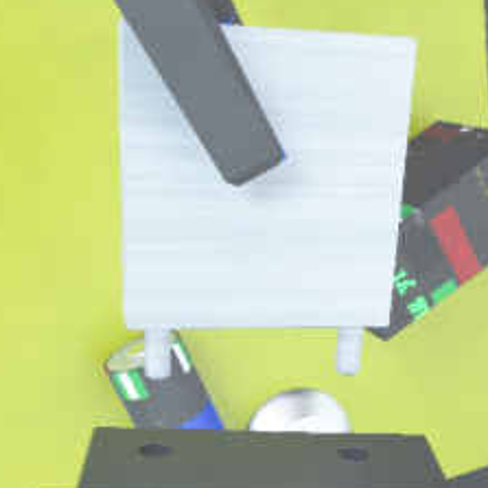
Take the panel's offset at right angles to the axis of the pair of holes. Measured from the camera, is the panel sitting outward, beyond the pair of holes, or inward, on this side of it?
Outward
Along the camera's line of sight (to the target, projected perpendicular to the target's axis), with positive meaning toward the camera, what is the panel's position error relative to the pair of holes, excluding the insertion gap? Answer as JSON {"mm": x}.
{"mm": -12}
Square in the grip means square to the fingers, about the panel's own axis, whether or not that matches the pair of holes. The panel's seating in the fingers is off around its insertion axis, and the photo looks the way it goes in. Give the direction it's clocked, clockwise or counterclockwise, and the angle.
counterclockwise, 18°
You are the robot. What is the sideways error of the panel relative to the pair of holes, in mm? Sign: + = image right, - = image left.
-1 mm
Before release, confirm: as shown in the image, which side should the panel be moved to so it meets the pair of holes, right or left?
Right
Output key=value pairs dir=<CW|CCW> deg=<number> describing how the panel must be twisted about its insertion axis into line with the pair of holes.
dir=CW deg=9
